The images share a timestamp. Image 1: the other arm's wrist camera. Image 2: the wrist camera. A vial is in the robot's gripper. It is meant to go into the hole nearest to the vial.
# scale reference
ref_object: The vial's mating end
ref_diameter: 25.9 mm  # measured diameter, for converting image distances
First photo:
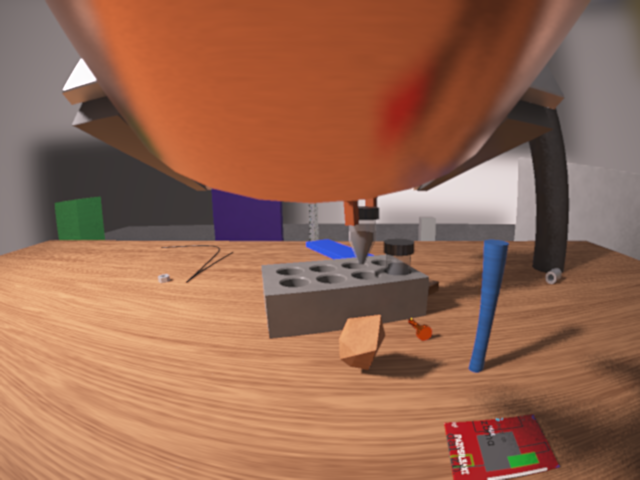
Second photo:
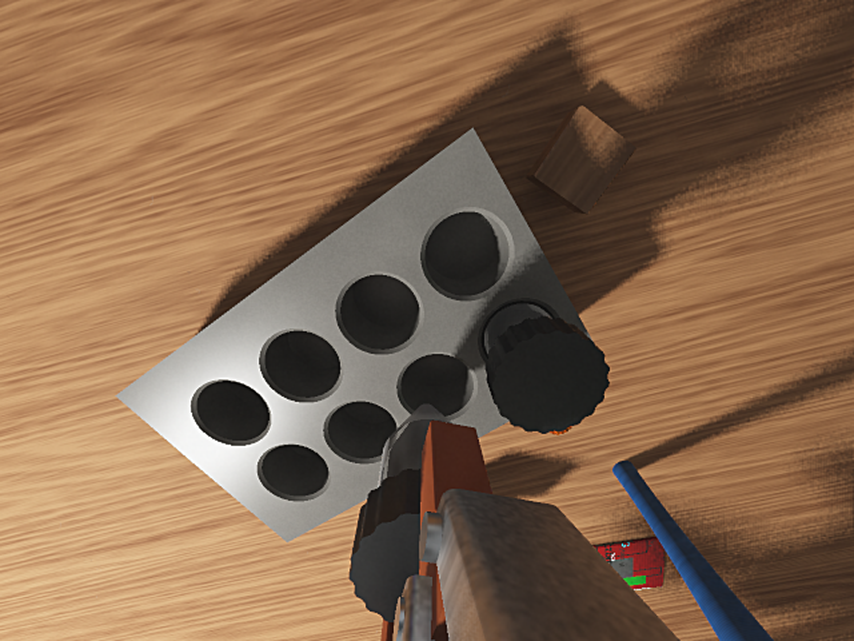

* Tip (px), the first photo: (361, 263)
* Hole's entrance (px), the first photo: (366, 274)
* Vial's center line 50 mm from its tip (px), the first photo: (362, 213)
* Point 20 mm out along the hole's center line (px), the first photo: (366, 255)
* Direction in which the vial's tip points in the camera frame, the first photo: [-0.01, 0.99, 0.17]
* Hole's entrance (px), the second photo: (437, 388)
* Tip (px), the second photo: (426, 411)
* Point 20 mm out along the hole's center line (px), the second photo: (439, 421)
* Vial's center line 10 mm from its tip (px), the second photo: (426, 429)
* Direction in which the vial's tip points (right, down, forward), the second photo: [-0.02, -0.32, 0.95]
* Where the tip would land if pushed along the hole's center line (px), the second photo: (425, 393)
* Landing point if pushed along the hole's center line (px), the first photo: (361, 274)
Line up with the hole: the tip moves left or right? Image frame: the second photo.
Right
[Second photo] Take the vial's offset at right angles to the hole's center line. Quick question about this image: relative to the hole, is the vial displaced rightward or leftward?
It's displaced leftward.
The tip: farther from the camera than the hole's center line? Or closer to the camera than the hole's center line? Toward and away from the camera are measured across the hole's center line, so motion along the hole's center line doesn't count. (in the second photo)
Farther
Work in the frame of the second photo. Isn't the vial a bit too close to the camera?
No
